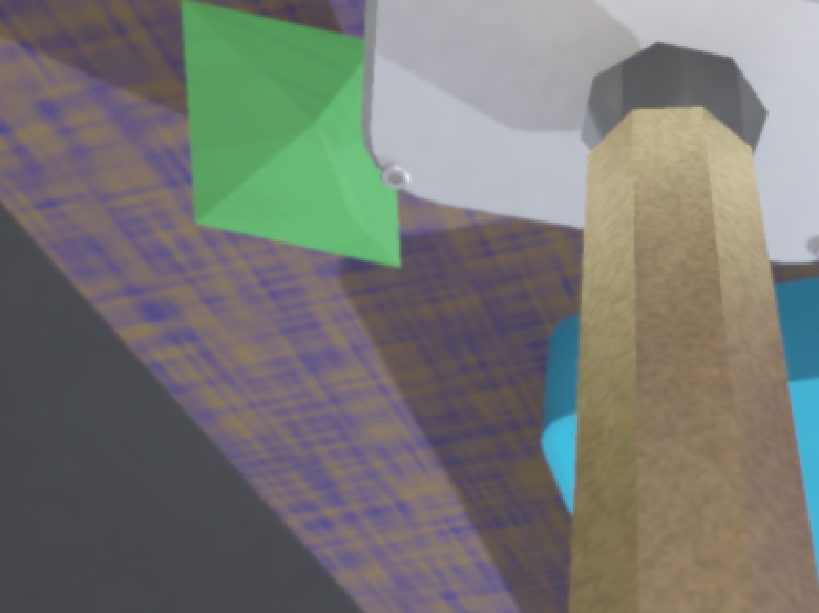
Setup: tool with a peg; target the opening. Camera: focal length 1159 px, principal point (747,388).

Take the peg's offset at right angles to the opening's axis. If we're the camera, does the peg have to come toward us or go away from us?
toward us
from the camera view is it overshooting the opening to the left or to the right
to the left
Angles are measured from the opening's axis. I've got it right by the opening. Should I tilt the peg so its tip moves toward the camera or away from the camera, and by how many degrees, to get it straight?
Tip toward the camera, 4.9°
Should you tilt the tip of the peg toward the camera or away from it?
toward
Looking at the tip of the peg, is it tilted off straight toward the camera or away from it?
Away
